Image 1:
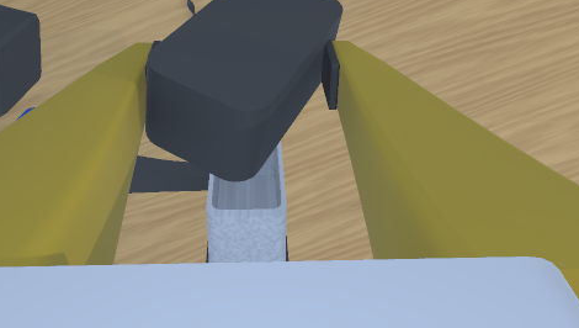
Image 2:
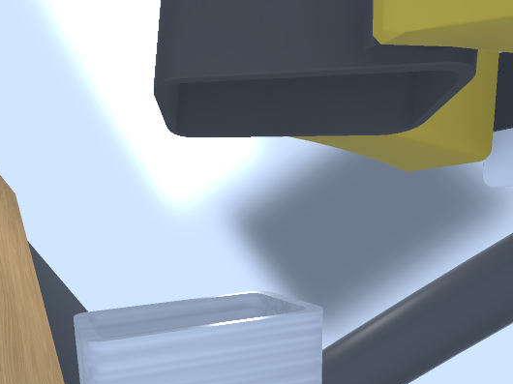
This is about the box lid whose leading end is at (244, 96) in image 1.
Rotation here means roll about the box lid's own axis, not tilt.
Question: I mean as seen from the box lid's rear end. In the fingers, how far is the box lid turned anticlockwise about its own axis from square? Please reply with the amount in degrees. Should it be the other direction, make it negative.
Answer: -29
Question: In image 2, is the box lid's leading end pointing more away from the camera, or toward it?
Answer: toward
